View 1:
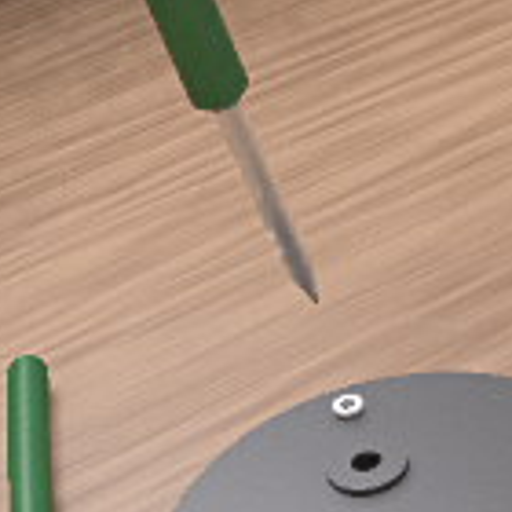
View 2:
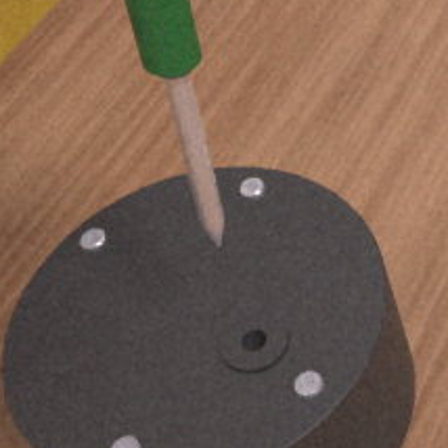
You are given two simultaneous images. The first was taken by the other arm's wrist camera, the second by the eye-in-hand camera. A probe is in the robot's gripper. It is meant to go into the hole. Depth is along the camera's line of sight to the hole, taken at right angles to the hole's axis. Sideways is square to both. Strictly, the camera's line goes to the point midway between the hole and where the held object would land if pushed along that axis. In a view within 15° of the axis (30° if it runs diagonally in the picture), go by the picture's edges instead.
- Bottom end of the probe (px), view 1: (316, 302)
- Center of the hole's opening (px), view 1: (366, 461)
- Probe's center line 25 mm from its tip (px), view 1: (259, 179)
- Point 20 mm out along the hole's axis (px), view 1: (343, 367)
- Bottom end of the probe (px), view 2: (218, 245)
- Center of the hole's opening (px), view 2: (254, 340)
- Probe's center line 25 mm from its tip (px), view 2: (192, 141)
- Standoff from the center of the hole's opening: 32.7 mm
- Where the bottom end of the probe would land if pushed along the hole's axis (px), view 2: (265, 338)
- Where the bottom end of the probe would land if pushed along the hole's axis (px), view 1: (354, 458)
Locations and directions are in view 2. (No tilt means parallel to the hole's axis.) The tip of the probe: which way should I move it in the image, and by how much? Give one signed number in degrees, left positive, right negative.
-9°
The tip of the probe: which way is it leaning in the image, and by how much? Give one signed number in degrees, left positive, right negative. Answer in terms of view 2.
9°
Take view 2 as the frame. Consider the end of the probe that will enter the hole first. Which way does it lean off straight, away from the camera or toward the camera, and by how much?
Toward the camera, 5°
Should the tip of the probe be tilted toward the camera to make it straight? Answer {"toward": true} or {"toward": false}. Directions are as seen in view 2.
{"toward": false}
